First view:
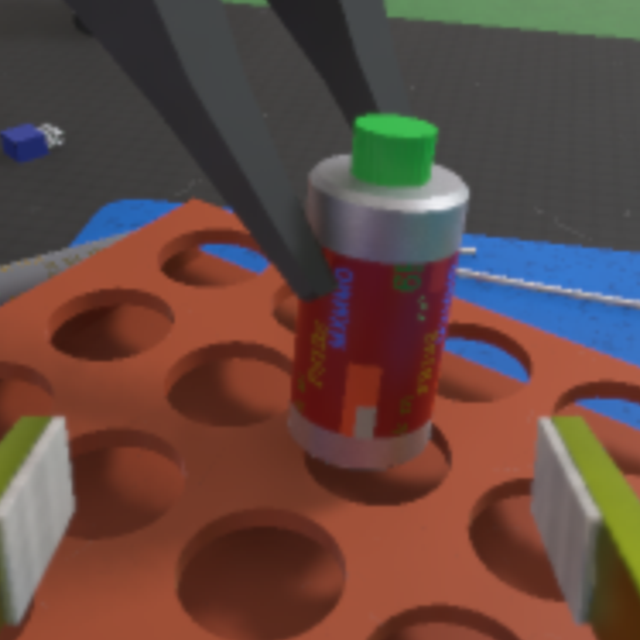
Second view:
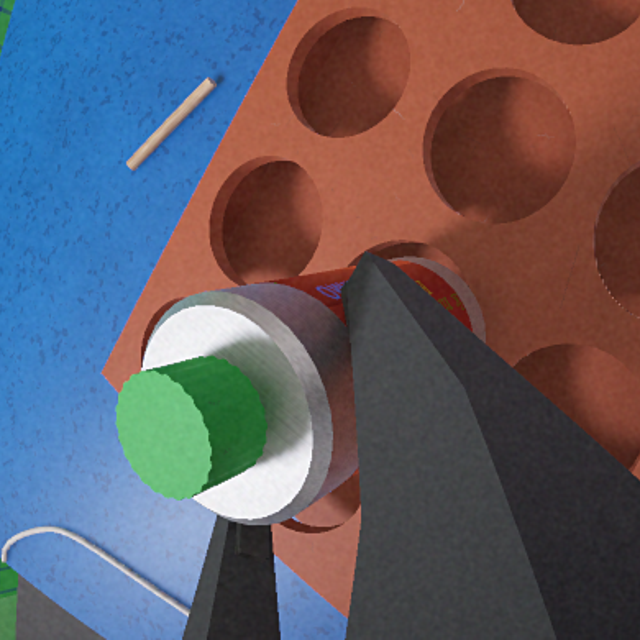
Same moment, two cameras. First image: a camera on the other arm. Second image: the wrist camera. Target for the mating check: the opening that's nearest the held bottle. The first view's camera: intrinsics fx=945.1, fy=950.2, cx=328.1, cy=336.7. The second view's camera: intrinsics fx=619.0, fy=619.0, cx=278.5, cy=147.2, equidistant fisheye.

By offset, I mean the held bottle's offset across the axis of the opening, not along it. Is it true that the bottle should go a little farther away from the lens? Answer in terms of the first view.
No
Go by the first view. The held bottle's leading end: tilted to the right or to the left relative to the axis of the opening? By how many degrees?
left, 3°
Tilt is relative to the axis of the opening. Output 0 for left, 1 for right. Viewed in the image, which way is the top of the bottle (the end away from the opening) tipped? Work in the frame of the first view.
1
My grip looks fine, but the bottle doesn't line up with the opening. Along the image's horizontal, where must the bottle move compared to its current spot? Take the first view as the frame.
To the right of it.
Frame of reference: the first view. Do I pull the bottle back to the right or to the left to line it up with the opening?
right
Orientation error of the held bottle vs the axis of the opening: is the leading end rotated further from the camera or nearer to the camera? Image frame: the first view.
nearer
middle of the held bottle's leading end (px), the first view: [357, 433]
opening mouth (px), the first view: [377, 451]
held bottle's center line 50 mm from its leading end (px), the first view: [378, 266]
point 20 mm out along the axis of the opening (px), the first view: [381, 395]
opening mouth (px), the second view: [398, 317]
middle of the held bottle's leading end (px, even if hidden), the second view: [414, 332]
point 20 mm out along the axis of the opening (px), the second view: [366, 318]
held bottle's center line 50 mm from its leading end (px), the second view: [303, 381]
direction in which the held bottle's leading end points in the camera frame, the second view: [0.59, 0.07, 0.81]
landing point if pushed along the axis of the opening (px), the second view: [418, 332]
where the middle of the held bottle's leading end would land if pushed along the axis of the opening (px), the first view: [357, 441]
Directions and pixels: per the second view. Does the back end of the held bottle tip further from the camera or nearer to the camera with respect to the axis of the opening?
further
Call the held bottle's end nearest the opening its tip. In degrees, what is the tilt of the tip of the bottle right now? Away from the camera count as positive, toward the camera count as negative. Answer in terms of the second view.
-4°
